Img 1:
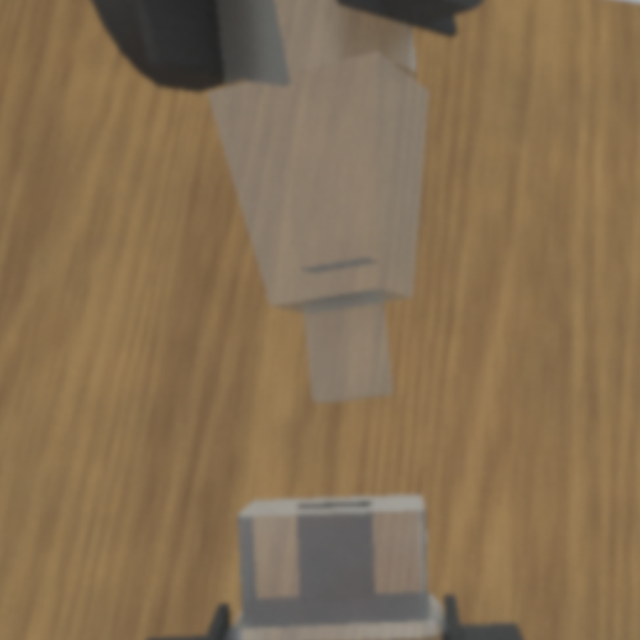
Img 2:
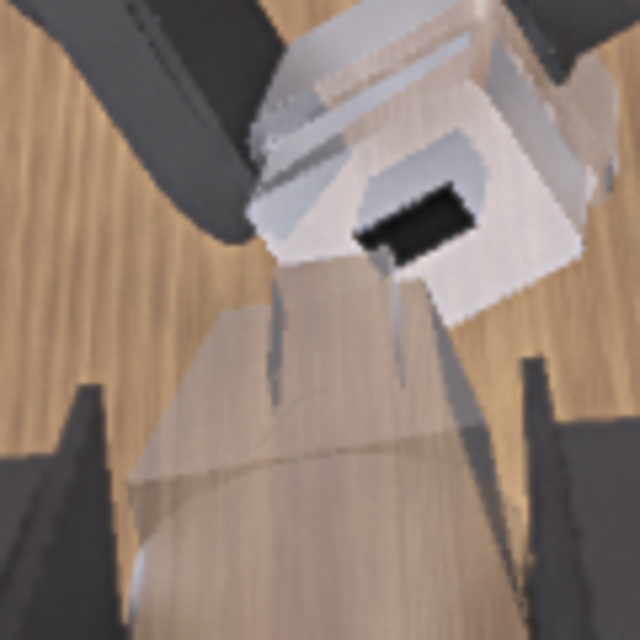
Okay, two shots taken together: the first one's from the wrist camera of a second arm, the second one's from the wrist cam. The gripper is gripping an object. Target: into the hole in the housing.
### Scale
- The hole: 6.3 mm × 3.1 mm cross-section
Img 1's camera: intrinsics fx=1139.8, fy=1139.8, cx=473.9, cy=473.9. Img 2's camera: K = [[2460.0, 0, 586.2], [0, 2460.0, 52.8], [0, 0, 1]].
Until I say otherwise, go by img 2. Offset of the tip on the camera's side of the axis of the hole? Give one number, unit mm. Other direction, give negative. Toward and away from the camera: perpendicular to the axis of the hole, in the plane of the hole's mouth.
0.4
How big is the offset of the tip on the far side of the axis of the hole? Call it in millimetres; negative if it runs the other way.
-0.4
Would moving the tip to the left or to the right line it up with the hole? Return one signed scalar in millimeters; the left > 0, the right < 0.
-3.3
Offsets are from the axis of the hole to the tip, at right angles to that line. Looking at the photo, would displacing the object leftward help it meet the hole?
No
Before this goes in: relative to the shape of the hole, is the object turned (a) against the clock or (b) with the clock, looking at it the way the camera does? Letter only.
b
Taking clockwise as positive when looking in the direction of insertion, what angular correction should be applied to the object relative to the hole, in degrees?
-23°
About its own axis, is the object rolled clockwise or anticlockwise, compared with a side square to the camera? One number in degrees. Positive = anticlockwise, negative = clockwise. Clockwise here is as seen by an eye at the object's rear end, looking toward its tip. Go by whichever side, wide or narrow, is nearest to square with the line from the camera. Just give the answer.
12
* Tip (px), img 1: (353, 398)
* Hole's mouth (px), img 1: (334, 505)
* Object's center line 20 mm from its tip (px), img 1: (327, 156)
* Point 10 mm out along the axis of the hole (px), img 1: (330, 387)
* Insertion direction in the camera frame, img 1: [0.03, 1.00, 0.09]
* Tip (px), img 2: (338, 279)
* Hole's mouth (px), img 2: (415, 230)
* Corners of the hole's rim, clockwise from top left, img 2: (351, 235), (449, 181), (479, 225), (382, 279)
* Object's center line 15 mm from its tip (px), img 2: (333, 432)
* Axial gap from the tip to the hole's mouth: 9.1 mm
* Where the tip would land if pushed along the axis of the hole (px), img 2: (358, 208)
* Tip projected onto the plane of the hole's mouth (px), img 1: (357, 507)
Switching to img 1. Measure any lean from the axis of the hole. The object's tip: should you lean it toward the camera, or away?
away
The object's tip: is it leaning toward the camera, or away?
toward
